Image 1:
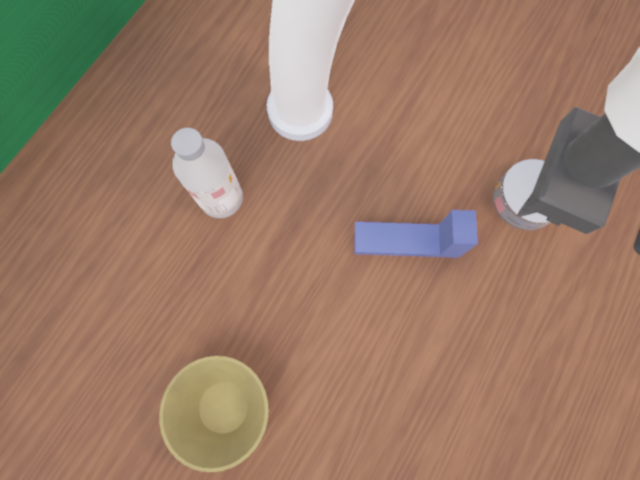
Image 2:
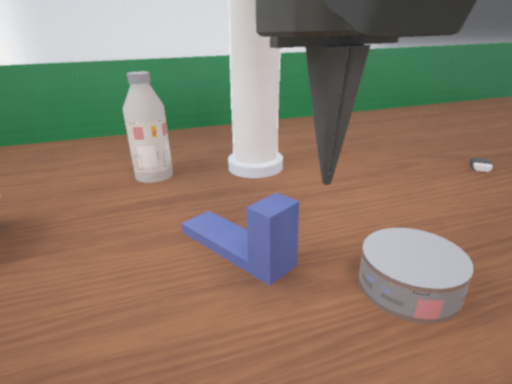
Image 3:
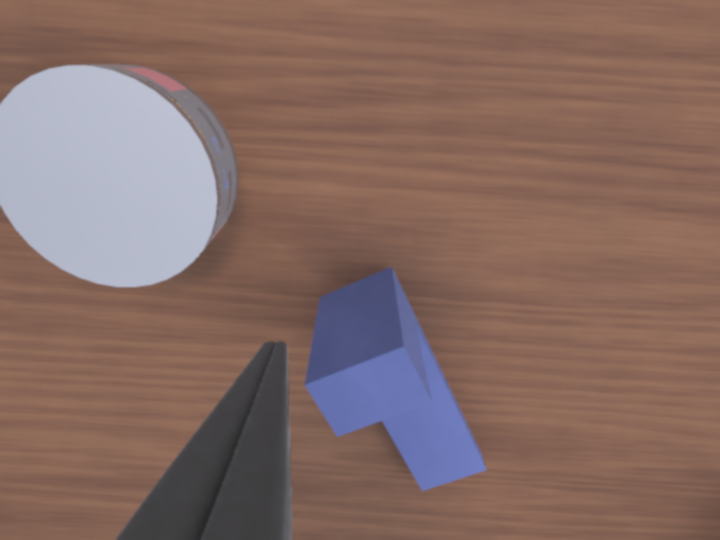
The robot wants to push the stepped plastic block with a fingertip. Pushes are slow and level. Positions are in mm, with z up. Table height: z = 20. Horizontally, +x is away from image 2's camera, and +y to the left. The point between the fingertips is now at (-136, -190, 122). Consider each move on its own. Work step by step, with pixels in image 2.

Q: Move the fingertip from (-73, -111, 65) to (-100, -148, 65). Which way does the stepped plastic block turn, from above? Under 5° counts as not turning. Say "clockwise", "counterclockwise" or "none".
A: Center of mass: (252, 238)
Path: (231, 212) to (269, 225)
The line of the push goes through the center of mass.
That leaves almost no lever to turn it.
Answer: none

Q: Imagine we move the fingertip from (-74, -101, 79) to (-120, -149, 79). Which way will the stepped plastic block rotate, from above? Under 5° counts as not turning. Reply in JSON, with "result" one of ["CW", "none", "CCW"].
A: Center of mass: (252, 238)
Path: (220, 200) to (271, 223)
Looking along the push, its line passes 11 mm right of the center of mass.
Pushing on the right turns it counterclockwise.
Answer: {"result": "CCW"}
